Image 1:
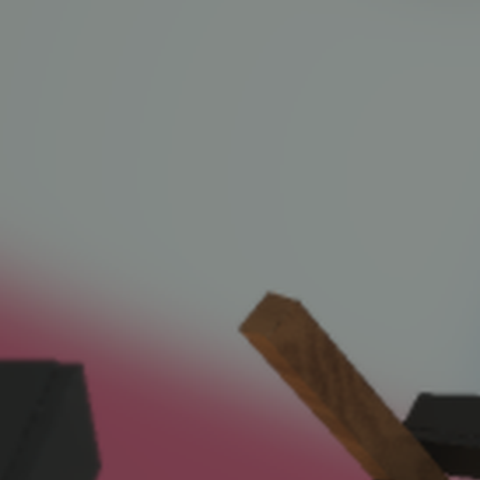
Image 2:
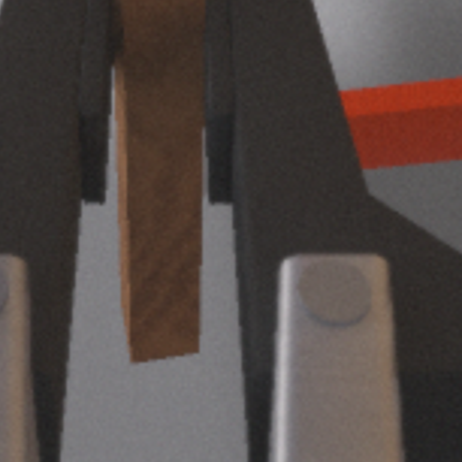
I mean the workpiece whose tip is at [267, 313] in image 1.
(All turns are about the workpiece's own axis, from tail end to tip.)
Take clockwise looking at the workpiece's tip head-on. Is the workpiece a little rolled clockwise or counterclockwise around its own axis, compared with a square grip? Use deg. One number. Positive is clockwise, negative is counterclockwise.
10
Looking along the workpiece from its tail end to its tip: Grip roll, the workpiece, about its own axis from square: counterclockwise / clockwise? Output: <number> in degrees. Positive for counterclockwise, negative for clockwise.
10
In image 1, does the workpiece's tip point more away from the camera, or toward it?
Toward
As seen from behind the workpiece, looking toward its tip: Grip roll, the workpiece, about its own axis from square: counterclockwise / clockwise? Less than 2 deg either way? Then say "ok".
Counterclockwise
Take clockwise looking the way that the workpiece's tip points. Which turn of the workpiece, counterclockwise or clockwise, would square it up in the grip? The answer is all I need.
Clockwise
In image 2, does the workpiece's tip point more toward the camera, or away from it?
Away
